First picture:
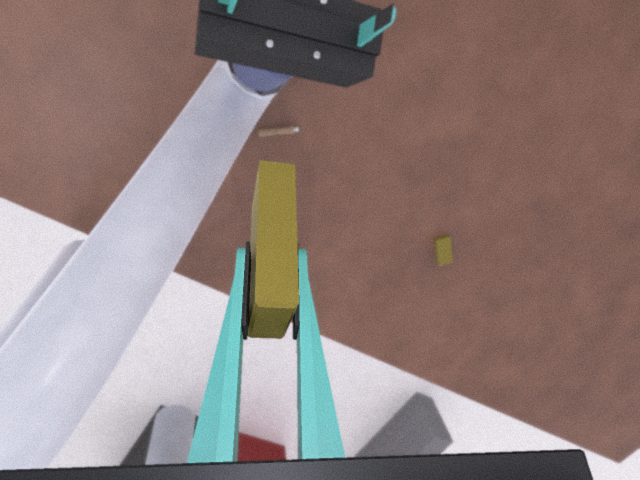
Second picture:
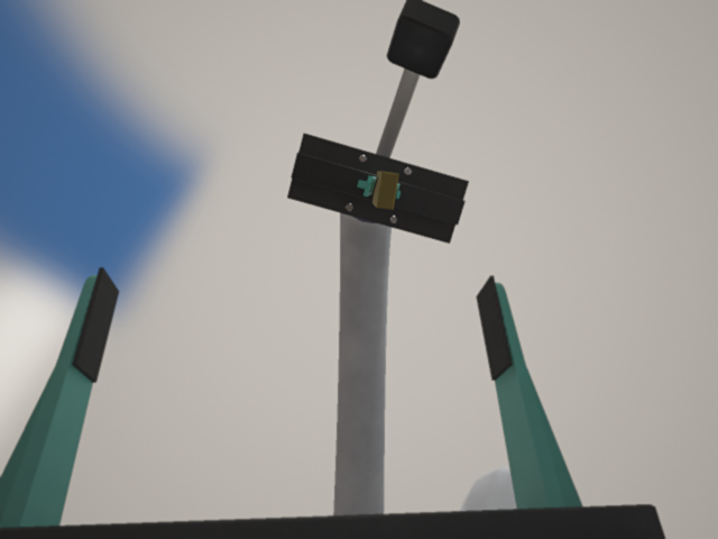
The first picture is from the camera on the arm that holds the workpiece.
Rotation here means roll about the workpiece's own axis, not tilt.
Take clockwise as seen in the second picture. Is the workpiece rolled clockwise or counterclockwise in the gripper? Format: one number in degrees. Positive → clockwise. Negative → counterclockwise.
-7
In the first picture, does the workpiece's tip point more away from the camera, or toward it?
away
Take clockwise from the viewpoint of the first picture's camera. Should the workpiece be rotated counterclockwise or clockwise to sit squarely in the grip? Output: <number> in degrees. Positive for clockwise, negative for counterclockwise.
-7
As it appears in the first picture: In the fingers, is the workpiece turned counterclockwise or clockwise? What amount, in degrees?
7° clockwise
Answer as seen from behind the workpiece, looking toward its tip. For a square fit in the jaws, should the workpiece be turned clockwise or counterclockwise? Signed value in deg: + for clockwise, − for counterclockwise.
-7
